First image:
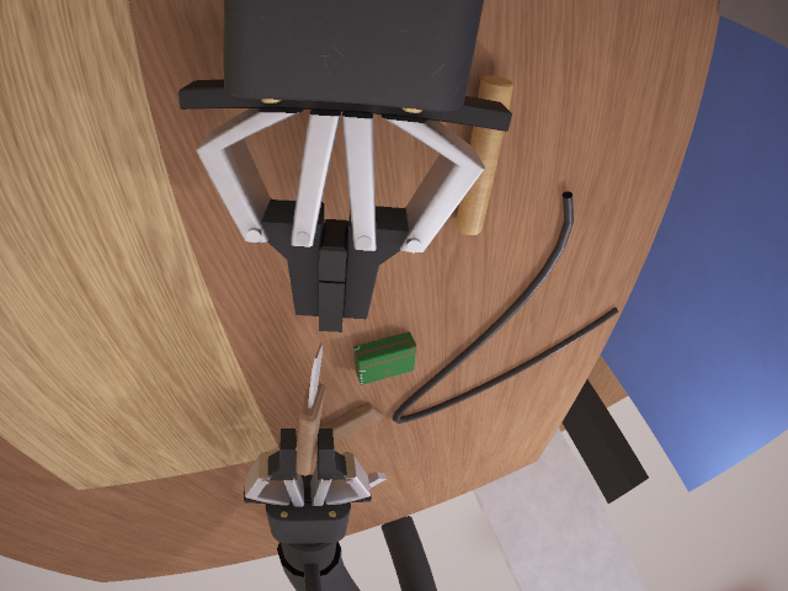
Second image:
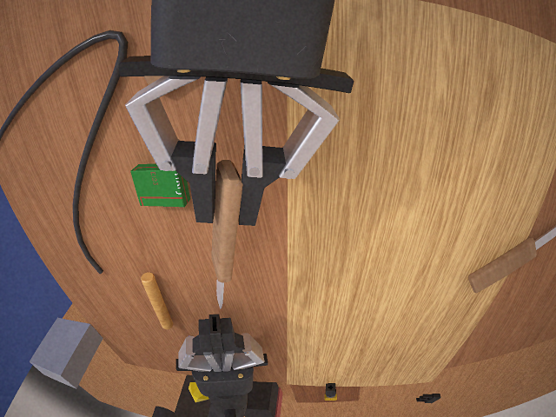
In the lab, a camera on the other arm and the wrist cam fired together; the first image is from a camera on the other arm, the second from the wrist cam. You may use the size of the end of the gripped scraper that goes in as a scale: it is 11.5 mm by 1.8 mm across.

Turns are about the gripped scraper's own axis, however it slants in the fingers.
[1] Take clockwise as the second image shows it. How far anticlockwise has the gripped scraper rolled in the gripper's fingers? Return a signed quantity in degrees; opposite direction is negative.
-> +16.1
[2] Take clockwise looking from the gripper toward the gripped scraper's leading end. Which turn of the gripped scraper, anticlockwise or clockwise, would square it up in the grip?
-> Clockwise
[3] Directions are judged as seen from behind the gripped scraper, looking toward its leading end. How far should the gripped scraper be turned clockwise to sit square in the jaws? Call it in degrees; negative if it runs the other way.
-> +16.1
